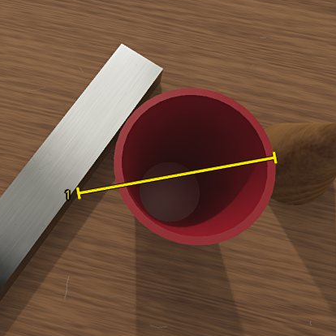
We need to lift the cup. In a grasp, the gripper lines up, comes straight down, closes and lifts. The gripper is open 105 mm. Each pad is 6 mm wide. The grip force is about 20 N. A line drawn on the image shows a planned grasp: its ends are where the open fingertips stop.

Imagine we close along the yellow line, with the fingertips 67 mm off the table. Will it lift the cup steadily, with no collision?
Yes.
